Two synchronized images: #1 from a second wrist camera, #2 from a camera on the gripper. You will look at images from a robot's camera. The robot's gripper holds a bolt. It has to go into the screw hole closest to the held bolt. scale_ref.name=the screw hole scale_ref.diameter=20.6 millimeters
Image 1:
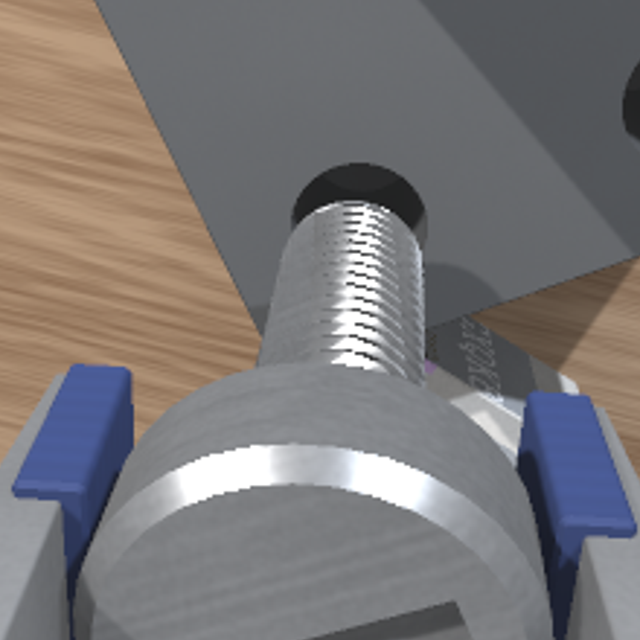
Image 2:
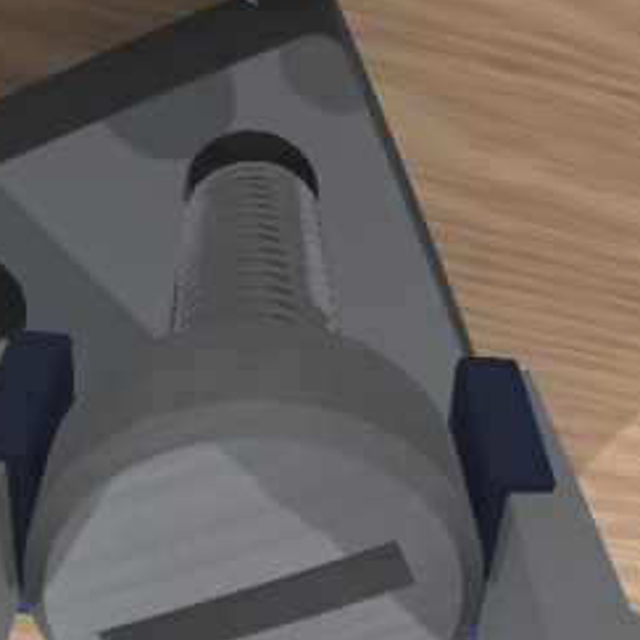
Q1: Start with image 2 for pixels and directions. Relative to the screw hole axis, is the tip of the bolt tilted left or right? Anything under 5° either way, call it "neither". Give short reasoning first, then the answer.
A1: Tip at x=253, y=223
50 mm back along its center line: x=253, y=420
If it were straight, that would be at x=240, y=420
The difference has a component of 12.7 px right
At about 9.88 px/mm, that's 12.7 / 9.88 = 1.3 mm
Its back end leans asin(1.3 / 50) = 1° that way, so its tip points left
=> neither
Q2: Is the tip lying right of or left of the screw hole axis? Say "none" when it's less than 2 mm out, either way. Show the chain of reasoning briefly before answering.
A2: Tip at x=253, y=223, screw hole at x=250, y=194
Gap along the axis ≈ 12.1 mm
Pushed straight in, it lands at x=255, y=191
Its miss has a component of 3.9 px right
Scale that way ≈ 6.59 px/mm
Offset = 3.9 / 6.59 = 0.6 mm
=> none
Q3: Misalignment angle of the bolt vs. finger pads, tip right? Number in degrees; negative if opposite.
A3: -2
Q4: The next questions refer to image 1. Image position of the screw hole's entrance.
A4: x=358, y=228
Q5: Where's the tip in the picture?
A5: x=352, y=263
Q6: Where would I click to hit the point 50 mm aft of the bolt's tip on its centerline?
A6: x=329, y=464
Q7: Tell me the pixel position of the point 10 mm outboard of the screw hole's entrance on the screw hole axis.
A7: x=357, y=254
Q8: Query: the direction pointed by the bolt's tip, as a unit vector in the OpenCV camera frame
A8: [0.11, -0.42, 0.90]
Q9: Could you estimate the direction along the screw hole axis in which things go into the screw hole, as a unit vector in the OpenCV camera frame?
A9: [0.08, -0.42, 0.90]
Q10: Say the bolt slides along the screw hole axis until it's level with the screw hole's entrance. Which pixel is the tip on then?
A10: x=354, y=231
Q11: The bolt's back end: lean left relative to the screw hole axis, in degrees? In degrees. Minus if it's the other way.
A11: 1
